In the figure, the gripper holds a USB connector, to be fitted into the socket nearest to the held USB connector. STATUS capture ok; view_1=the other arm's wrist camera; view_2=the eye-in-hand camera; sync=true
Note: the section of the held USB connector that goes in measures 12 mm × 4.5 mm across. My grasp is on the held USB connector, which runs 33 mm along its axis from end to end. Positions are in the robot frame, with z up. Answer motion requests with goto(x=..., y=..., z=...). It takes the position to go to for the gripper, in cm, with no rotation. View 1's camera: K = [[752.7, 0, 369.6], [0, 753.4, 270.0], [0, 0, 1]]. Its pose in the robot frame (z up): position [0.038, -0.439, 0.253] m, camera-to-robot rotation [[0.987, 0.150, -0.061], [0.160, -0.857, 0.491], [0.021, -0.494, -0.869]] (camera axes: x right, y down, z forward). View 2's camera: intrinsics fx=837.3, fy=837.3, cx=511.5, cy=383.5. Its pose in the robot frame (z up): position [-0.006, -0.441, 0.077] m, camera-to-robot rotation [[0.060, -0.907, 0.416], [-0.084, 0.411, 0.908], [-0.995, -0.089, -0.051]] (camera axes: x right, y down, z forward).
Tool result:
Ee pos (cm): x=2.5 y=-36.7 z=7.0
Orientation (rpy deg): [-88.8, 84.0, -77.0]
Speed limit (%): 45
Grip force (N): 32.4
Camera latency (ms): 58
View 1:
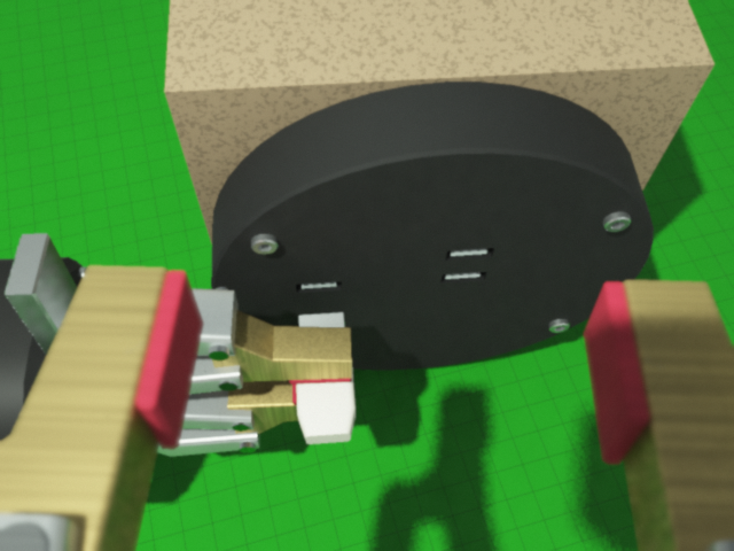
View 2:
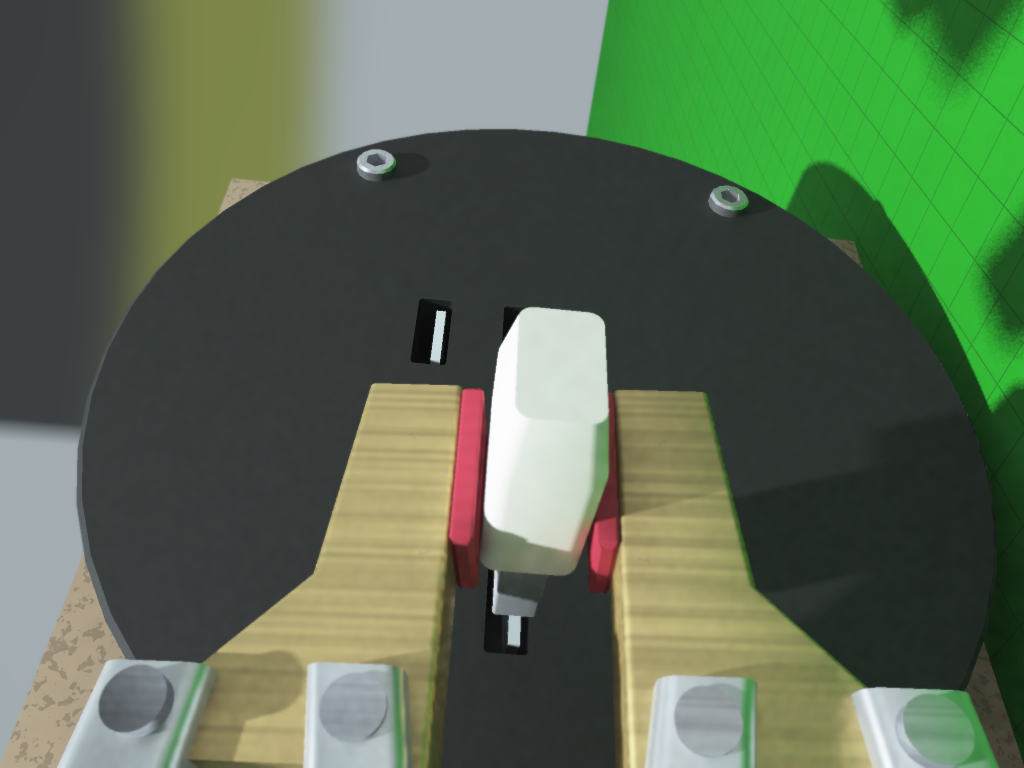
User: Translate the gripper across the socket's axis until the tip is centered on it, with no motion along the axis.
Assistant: goto(x=2.5, y=-36.7, z=7.0)
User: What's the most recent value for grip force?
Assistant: 32.4 N
